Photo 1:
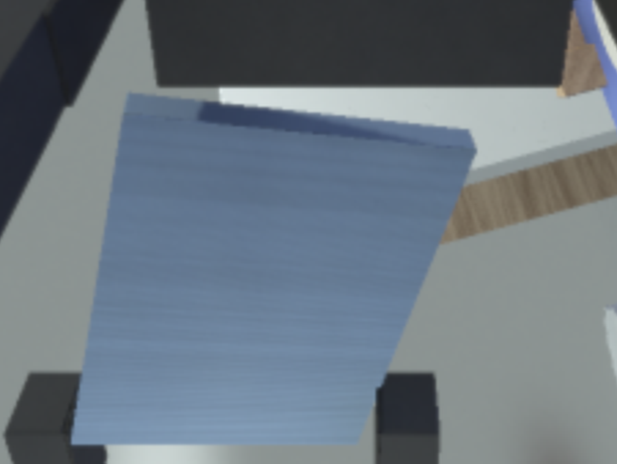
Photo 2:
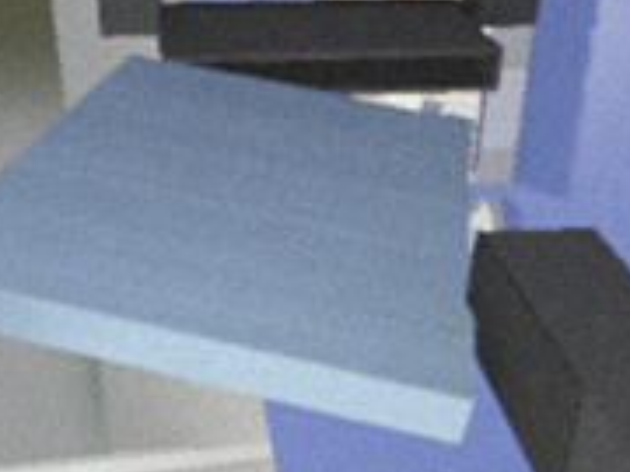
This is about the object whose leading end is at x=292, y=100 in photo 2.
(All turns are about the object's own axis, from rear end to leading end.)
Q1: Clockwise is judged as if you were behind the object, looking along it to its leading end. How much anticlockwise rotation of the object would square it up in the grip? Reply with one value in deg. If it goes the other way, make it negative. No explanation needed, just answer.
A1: 8
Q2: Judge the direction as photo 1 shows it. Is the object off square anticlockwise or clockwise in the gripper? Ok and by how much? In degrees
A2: anticlockwise, 8°
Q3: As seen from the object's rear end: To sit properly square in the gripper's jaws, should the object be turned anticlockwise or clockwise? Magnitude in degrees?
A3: anticlockwise, 8°
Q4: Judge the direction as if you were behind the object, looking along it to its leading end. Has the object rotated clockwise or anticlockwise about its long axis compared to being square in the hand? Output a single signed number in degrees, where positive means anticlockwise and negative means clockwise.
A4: -8
